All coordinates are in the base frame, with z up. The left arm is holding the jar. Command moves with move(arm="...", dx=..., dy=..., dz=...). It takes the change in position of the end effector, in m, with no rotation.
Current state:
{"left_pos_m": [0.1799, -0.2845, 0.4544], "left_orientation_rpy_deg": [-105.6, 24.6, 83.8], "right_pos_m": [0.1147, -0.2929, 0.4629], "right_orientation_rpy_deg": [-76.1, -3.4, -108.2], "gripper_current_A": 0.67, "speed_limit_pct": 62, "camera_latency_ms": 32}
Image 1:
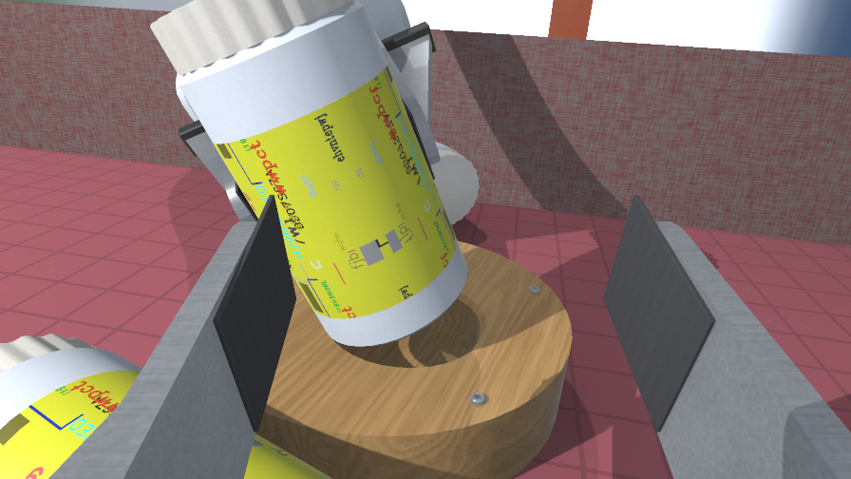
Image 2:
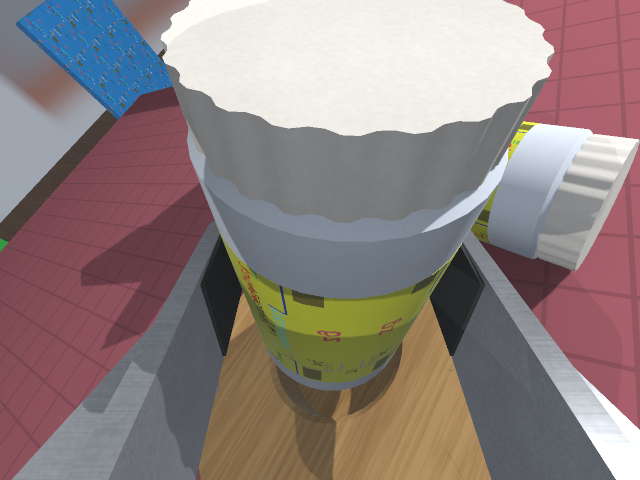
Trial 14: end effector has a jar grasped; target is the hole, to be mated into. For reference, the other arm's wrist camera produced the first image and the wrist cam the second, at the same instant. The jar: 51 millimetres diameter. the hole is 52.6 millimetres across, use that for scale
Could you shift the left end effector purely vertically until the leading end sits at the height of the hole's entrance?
move(arm="left", dx=0.0000, dy=0.0000, dz=-0.0117)

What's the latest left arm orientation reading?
[-105.6, 24.6, 83.8]
